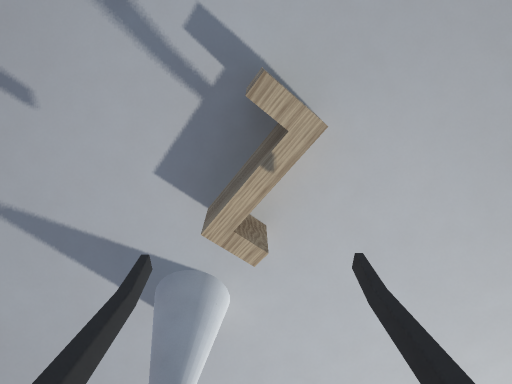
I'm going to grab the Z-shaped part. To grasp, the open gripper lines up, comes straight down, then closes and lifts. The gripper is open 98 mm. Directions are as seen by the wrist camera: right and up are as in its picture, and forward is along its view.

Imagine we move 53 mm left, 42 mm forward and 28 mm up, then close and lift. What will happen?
A finger hits the Z-shaped part on the way in.

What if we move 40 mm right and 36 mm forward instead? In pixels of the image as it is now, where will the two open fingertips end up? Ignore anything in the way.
(239, 247) and (398, 246)

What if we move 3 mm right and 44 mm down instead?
(157, 354) and (359, 352)
